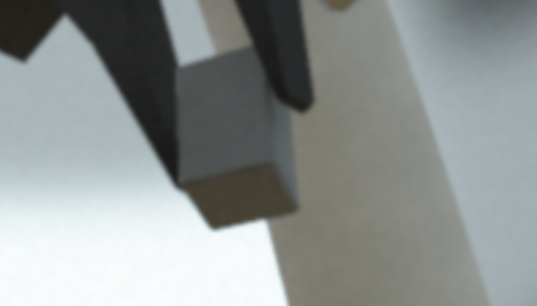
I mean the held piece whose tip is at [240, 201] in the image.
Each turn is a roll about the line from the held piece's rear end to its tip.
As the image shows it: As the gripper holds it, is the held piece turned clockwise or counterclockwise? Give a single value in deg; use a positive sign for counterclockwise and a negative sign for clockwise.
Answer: -27
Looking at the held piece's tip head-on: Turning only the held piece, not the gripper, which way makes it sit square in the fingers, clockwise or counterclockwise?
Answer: counterclockwise
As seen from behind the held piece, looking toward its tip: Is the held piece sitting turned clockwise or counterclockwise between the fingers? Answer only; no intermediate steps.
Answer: counterclockwise
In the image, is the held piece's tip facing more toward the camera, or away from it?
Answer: toward
